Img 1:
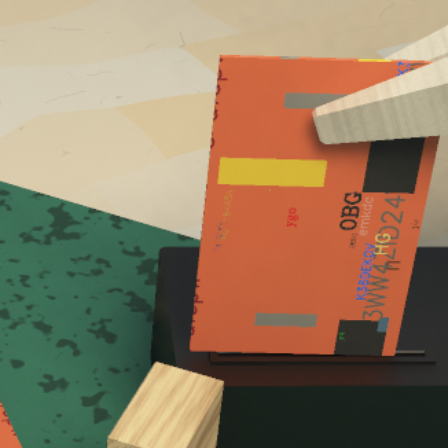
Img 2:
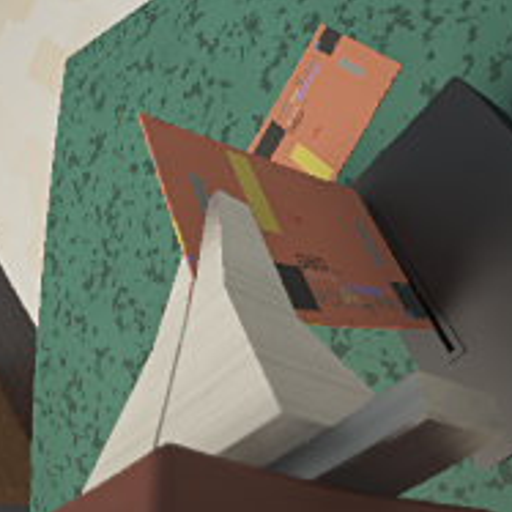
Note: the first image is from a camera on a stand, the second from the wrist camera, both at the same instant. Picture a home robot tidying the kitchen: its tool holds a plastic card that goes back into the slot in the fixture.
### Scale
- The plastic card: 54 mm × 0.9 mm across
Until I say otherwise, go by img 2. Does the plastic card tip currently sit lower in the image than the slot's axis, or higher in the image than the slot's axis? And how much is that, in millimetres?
higher, 5.4 mm
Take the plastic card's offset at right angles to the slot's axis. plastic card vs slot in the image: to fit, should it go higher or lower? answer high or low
low
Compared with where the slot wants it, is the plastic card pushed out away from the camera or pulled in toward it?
Pushed out
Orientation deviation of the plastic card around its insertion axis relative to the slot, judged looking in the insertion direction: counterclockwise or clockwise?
clockwise
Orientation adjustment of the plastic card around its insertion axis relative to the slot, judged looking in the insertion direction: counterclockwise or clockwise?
counterclockwise
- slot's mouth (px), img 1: (322, 353)
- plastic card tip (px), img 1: (291, 353)
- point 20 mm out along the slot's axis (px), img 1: (332, 292)
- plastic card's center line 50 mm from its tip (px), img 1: (316, 191)
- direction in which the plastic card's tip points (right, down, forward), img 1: [-0.03, 0.76, 0.65]
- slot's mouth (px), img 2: (404, 276)
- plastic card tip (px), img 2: (392, 256)
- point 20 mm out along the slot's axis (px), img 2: (367, 270)
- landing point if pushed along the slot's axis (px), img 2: (392, 256)
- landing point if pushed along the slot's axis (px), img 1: (291, 353)
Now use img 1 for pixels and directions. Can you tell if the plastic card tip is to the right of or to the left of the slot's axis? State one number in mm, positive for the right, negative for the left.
-7.8
